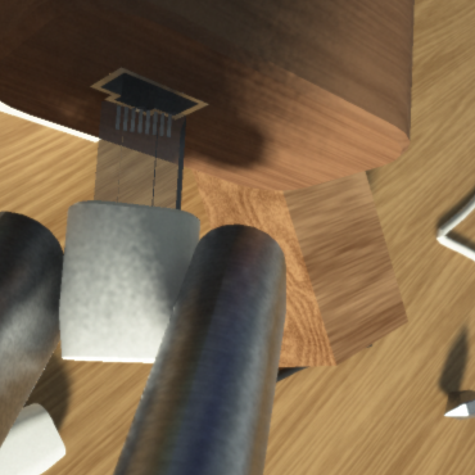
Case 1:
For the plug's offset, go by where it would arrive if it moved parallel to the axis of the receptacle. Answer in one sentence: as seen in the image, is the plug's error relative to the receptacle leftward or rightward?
Its error is leftward.
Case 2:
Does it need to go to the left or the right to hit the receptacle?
right
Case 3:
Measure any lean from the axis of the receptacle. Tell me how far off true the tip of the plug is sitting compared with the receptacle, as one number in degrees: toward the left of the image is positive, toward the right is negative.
2°
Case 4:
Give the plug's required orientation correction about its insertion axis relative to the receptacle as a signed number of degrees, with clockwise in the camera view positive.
25°
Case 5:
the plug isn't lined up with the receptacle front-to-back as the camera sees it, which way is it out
back, away from the camera
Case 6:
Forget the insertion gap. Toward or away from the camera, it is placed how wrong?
Too far away from the camera
